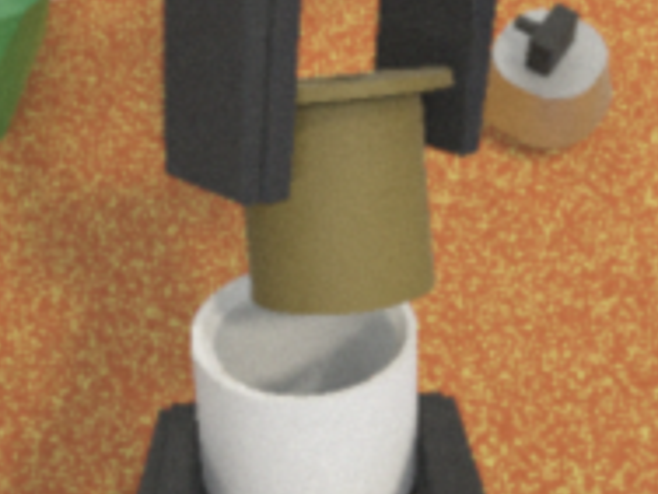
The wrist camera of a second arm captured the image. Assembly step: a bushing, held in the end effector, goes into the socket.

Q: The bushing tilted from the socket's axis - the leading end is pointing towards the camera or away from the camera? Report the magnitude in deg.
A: 20° towards
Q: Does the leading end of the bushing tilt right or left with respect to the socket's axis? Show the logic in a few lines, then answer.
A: Leading end at [343, 288]
30 mm back along its center line: [326, 94]
If it were straight, that would be at [339, 110]
The difference has a component of 11.1 px left
At about 6.72 px/mm, that's 11.1 / 6.72 = 1.7 mm
Its rear end leans asin(1.7 / 30) = 3° that way, so its leading end points right
=> Right
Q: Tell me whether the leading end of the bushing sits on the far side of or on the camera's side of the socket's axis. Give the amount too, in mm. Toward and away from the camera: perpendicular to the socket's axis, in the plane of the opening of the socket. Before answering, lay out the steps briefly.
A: Leading end at [343, 288], socket at [304, 325]
Gap along the axis ≈ 9.1 mm
Pushed straight in, it lands at [344, 337]
Its miss has a component of 13.2 px towards the camera
Scale that way ≈ 3.92 px/mm
Offset = 13.2 / 3.92 = 3.4 mm
=> 3.4 mm to the camera's side
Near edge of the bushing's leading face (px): [343, 314]
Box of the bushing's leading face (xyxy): [251, 265, 435, 315]
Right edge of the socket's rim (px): [395, 322]
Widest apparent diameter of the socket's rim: 183 px
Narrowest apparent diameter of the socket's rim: 113 px
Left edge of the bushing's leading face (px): [251, 296]
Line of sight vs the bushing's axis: 75°
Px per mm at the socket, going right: 6.2
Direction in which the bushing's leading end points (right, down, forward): [0.08, 1.00, 0.01]
